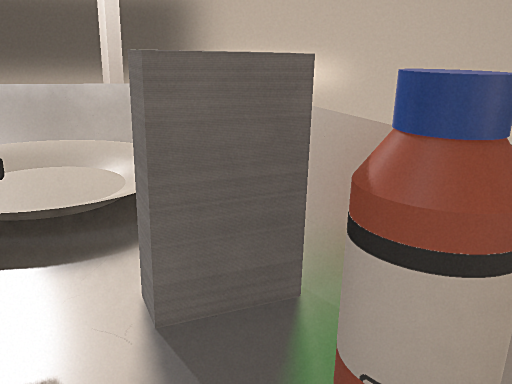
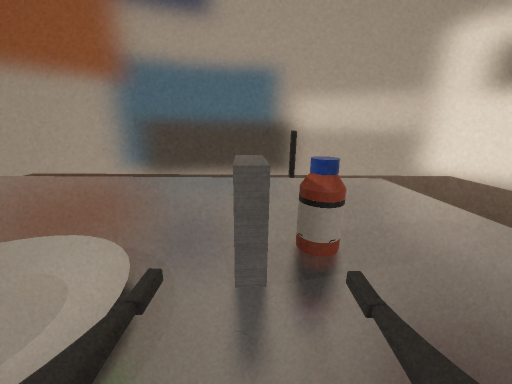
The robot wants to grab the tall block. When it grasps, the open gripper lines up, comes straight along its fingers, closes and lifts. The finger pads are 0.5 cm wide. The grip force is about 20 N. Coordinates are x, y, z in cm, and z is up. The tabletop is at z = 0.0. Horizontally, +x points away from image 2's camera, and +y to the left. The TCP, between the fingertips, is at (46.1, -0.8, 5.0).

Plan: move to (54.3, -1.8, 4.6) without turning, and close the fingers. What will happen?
It's held firmly, and lifts cleanly.

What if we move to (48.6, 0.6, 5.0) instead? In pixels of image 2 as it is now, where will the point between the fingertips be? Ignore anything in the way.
(232, 250)

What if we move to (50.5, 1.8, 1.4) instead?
(220, 278)
